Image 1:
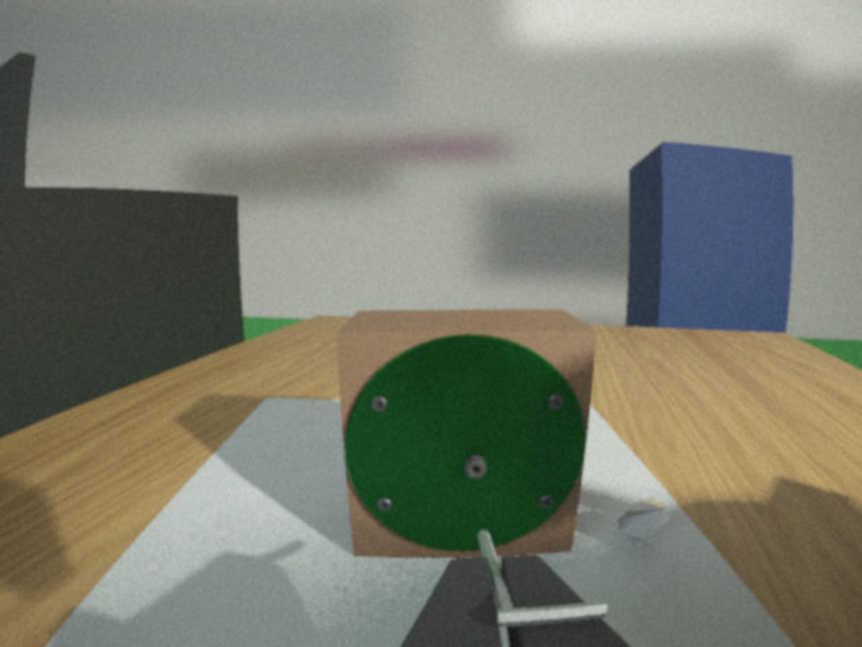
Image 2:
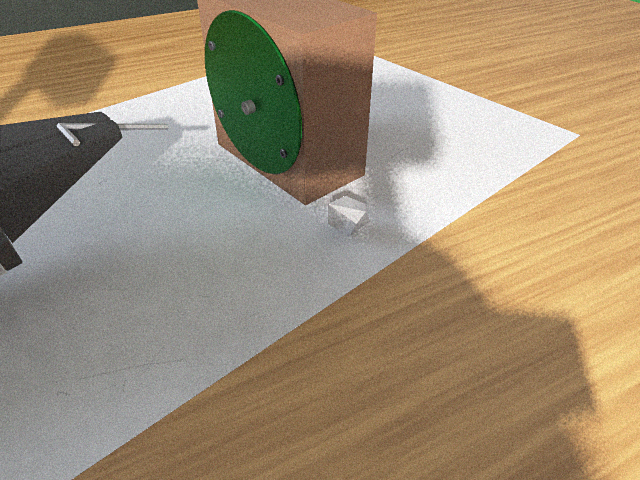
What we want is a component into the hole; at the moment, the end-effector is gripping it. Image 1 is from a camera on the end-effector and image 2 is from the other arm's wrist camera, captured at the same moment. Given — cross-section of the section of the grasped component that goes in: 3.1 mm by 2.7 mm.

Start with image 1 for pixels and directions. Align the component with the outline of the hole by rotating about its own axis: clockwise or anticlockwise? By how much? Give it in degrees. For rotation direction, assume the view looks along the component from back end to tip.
Unclear from this view: probably between 22° clockwise and 20° anticlockwise. I'd look again from closer, or from another side.

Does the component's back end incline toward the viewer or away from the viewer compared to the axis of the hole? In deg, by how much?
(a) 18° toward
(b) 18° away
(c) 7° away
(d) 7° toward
a

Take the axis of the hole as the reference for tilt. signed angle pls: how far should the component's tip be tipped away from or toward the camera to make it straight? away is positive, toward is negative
-18°

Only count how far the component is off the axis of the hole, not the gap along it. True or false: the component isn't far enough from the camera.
True
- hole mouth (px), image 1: [475, 470]
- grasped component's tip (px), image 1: [483, 534]
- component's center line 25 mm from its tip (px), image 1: [492, 567]
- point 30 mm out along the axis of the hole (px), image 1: [483, 516]
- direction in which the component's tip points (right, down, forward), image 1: [0.02, 0.14, 0.99]
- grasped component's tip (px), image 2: [167, 126]
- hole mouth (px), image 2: [244, 108]
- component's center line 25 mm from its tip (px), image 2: [118, 127]
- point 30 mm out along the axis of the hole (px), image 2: [196, 125]
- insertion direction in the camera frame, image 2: [0.75, -0.43, 0.50]
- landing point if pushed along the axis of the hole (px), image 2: [242, 100]
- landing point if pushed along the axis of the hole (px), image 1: [471, 460]
